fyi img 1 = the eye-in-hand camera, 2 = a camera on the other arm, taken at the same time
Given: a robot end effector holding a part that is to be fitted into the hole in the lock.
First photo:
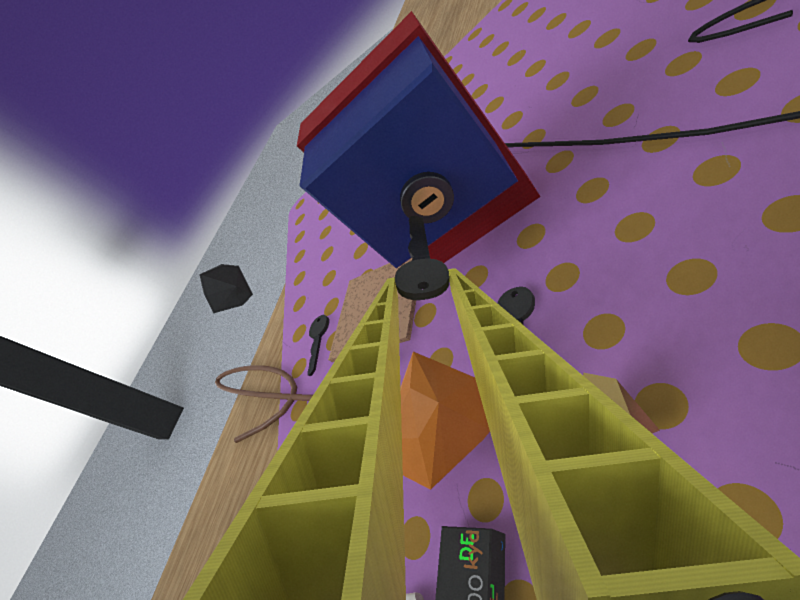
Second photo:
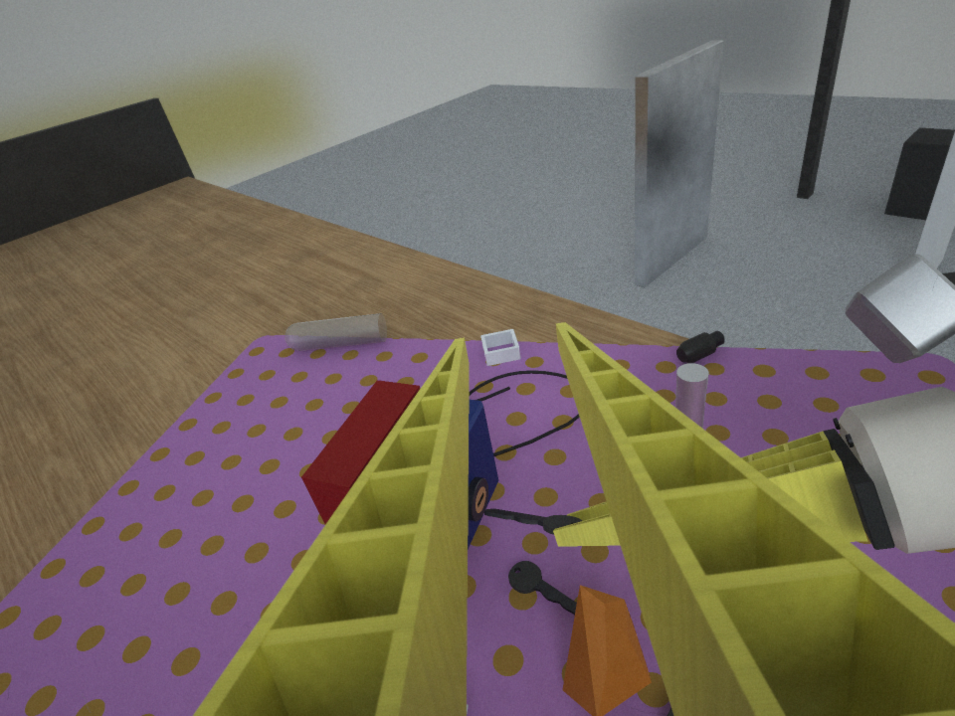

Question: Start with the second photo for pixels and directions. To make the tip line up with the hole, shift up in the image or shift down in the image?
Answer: Up
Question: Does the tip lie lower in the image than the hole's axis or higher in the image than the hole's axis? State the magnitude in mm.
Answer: 5.7 mm lower
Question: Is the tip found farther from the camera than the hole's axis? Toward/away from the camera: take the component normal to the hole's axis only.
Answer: No
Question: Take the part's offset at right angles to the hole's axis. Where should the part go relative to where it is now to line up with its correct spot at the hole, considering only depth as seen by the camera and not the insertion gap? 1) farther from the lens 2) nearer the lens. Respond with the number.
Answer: 1
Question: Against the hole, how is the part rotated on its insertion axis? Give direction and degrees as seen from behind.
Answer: Clockwise 31.8°
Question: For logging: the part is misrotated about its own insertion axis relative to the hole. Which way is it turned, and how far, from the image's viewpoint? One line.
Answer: clockwise 31.8 degrees
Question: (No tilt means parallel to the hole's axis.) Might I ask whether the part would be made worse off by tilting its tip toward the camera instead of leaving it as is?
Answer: No
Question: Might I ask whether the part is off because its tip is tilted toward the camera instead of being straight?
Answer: No
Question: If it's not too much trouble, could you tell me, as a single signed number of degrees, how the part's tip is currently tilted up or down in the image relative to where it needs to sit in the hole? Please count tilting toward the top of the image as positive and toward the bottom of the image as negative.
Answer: -2.2°
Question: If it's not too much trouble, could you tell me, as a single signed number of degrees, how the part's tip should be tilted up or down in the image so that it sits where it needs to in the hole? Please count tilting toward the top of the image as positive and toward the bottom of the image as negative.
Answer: +2.2°
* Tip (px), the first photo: (413, 218)
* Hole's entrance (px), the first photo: (427, 201)
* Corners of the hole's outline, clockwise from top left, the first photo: (417, 205), (433, 192), (437, 197), (421, 209)
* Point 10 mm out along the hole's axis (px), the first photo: (431, 214)
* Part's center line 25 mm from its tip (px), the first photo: (418, 251)
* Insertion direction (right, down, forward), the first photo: [-0.10, -0.69, 0.72]
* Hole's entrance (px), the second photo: (480, 499)
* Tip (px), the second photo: (485, 512)
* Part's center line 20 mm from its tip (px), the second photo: (521, 518)
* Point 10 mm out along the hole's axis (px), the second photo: (498, 503)
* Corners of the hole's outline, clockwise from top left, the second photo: (483, 491), (484, 495), (478, 508), (477, 504)
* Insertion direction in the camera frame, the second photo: [-0.92, -0.10, 0.38]
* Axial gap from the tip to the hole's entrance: 6.1 mm
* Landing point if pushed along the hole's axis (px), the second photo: (474, 509)
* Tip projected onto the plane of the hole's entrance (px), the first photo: (411, 210)
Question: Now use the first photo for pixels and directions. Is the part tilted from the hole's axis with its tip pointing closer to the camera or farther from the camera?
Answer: Farther
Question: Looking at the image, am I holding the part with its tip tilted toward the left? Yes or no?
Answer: No
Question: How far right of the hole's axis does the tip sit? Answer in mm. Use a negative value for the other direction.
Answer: -7.7
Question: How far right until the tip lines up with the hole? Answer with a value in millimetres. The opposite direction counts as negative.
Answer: +7.7
